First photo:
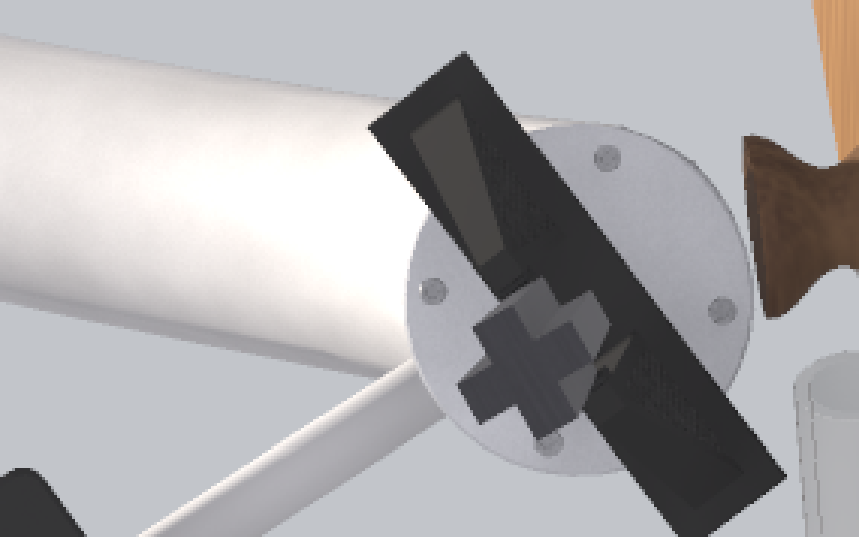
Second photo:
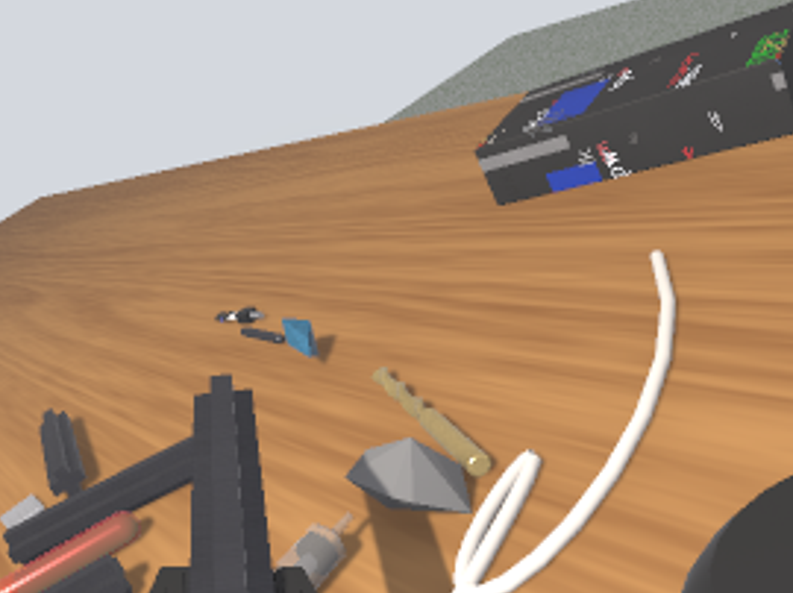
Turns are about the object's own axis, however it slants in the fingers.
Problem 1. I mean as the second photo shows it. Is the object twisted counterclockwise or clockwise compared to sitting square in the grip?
Counterclockwise
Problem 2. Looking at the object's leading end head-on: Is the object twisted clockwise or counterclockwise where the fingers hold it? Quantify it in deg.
Clockwise, 8°
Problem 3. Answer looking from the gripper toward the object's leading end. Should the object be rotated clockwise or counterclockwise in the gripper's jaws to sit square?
Clockwise
